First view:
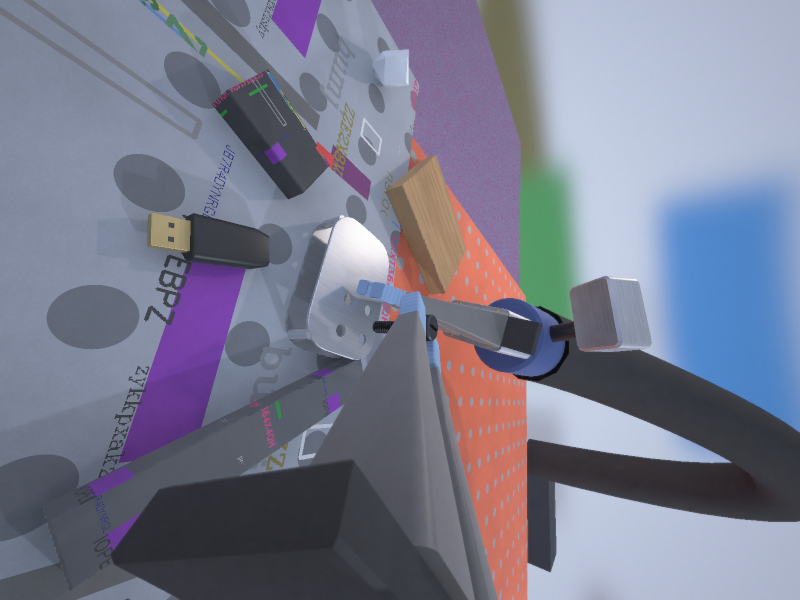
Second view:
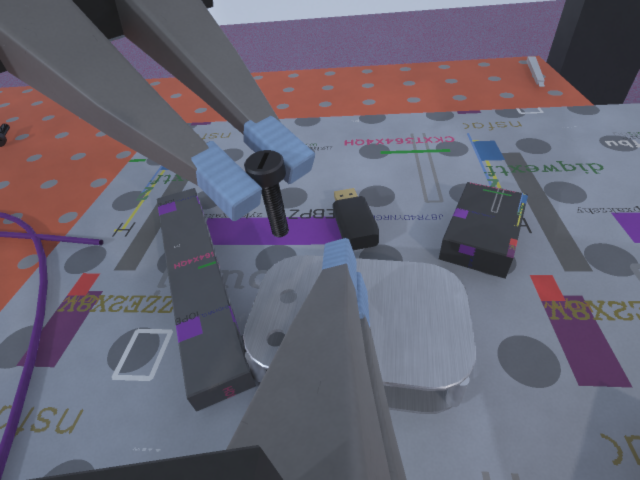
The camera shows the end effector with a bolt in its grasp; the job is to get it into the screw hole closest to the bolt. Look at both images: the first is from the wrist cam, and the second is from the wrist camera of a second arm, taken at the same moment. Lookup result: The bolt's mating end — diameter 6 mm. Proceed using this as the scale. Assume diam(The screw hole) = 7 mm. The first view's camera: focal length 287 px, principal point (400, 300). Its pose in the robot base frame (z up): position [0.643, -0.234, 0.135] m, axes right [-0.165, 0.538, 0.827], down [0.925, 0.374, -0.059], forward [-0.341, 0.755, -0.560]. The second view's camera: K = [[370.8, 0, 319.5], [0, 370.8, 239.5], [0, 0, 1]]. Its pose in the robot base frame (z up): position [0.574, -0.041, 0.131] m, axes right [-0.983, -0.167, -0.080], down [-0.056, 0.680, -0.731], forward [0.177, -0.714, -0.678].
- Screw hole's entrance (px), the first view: (340, 330)
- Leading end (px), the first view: (375, 326)
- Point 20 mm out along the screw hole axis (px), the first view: (368, 330)
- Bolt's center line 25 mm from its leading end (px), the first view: (423, 327)
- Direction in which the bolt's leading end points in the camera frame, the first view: [-0.88, 0.03, 0.48]
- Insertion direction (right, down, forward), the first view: [-0.83, 0.06, 0.56]
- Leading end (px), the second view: (280, 231)
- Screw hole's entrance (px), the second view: (288, 296)
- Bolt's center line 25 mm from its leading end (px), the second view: (266, 173)
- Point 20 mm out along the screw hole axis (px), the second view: (280, 260)
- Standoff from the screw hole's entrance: 29 mm
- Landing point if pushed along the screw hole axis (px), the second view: (291, 285)
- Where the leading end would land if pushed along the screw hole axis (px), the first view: (333, 327)
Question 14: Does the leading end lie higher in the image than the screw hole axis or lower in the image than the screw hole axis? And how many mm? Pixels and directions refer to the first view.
Higher, 2 mm
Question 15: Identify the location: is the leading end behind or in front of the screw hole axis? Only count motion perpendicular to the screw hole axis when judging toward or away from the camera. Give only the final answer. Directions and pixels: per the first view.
In front
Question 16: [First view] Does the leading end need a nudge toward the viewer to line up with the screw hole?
No
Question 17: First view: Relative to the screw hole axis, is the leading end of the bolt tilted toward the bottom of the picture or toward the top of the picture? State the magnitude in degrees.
Up, 1°
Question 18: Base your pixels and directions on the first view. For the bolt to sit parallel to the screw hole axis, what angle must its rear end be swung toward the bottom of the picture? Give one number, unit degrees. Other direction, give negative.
-1
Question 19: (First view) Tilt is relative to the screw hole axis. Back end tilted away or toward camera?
away
